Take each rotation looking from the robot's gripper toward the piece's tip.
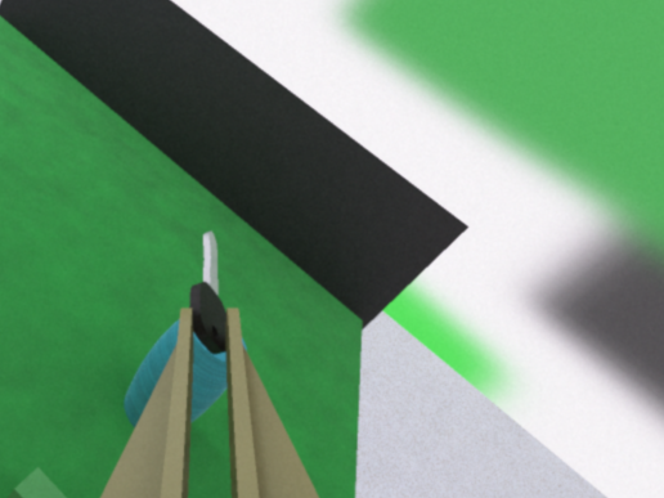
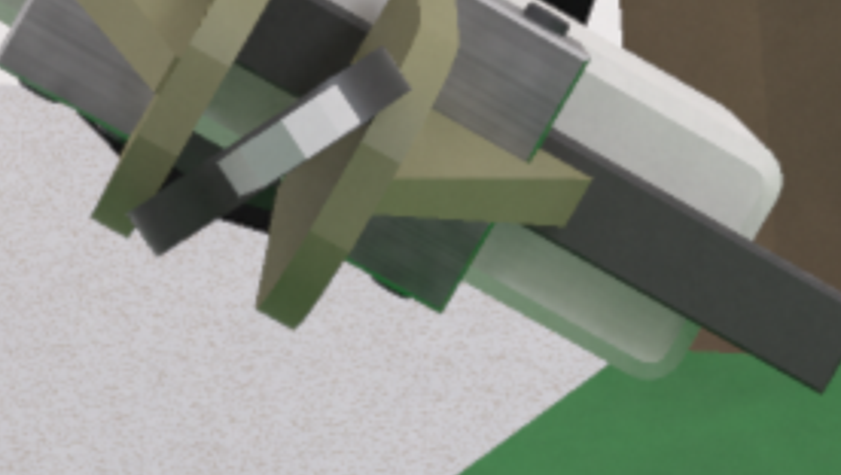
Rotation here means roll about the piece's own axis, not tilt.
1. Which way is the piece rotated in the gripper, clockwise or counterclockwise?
counterclockwise
